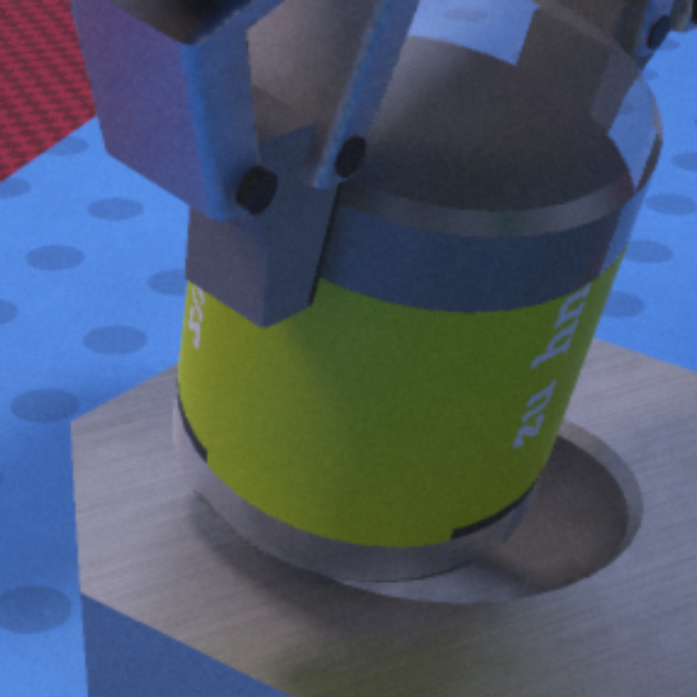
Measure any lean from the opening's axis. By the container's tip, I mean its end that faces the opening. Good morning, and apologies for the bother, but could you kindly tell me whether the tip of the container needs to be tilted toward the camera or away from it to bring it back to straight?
Toward
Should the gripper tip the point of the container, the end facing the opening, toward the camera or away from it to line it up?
Toward the camera
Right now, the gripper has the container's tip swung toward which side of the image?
Left
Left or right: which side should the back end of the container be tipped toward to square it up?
Left
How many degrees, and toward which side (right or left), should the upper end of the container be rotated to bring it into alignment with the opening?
8.1° to the left
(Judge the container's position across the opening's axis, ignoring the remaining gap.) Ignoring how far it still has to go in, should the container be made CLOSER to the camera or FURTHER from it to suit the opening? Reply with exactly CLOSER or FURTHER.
FURTHER
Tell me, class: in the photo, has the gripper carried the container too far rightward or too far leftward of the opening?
It has carried it too far leftward.
